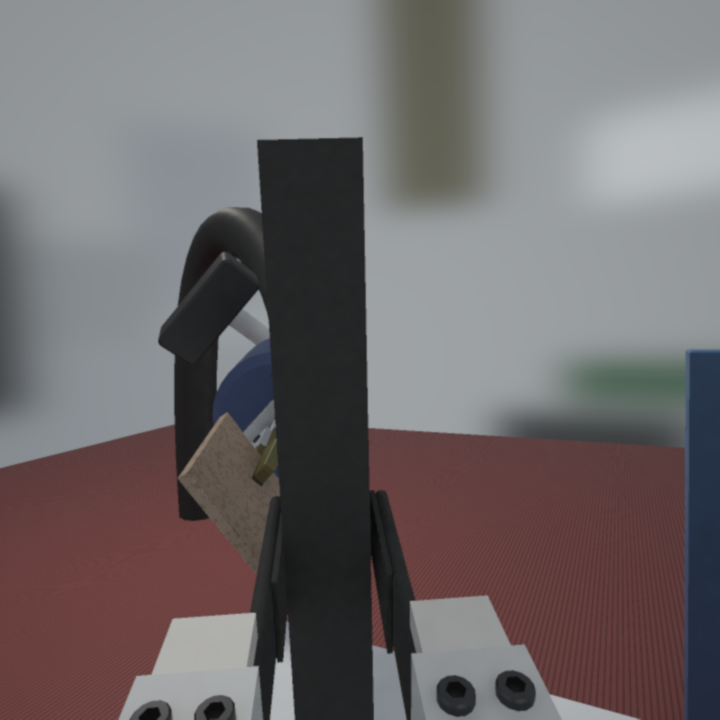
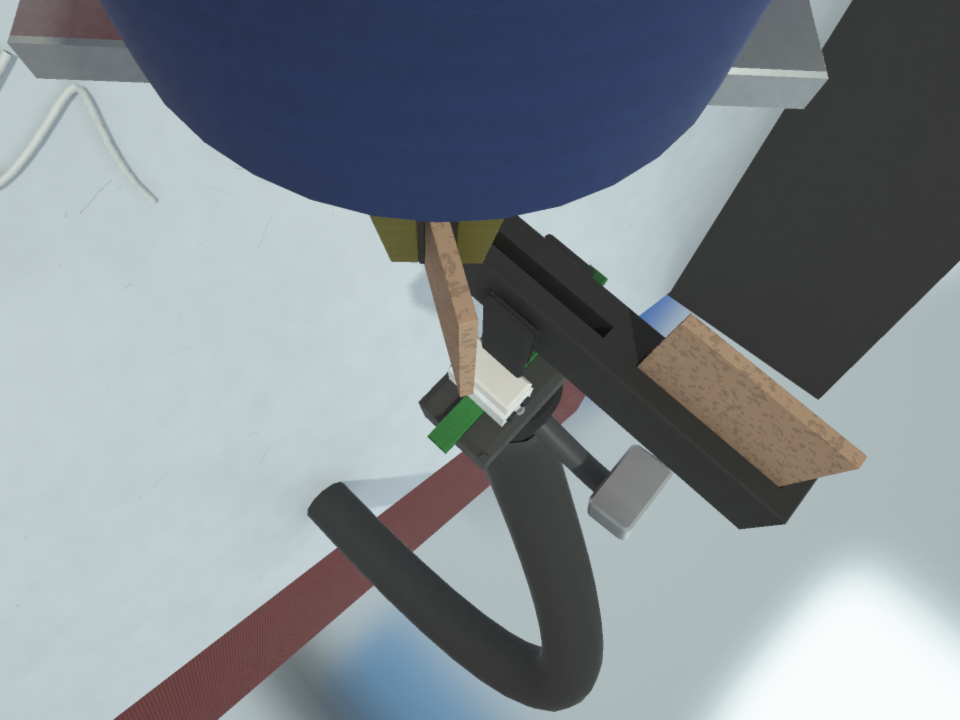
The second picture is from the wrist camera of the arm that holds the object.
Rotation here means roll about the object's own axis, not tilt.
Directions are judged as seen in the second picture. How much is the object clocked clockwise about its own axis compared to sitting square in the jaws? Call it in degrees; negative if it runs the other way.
-14.4
